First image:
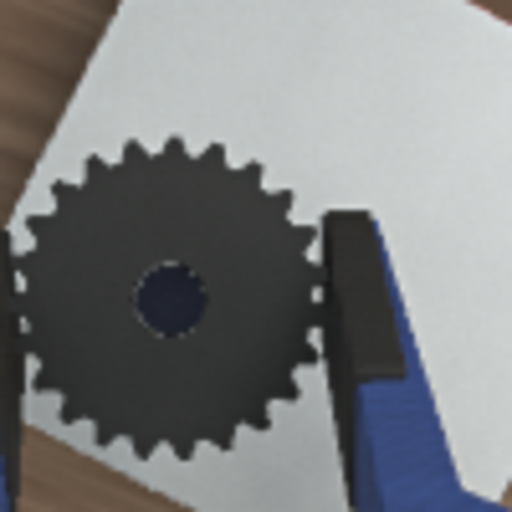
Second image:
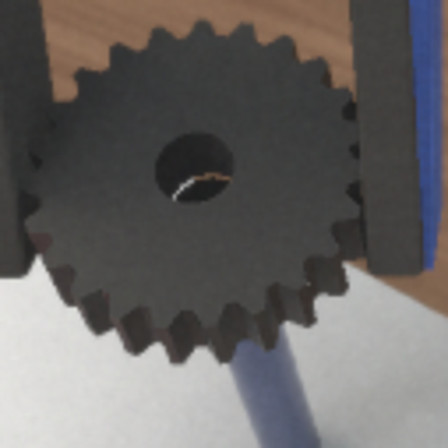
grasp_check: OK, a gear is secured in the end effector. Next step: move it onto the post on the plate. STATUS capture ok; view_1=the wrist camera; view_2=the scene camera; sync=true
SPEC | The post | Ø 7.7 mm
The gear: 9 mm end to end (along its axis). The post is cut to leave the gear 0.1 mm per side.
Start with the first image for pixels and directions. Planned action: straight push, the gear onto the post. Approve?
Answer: Yes. It's lined up and straight, so guide it straight on.
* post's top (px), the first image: (170, 300)
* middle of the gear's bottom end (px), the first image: (169, 300)
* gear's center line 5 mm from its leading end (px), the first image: (169, 300)
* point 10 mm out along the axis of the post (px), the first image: (170, 299)
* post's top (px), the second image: (208, 210)
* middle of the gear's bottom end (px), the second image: (208, 208)
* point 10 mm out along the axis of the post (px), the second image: (191, 161)
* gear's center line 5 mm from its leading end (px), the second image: (200, 185)
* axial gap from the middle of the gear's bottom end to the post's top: 0 mm
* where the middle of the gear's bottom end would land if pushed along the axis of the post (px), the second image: (209, 210)
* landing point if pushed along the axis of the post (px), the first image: (169, 300)
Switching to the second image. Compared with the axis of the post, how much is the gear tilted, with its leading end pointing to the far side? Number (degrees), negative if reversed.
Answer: 0
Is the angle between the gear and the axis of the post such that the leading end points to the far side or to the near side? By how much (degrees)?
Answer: 0 degrees
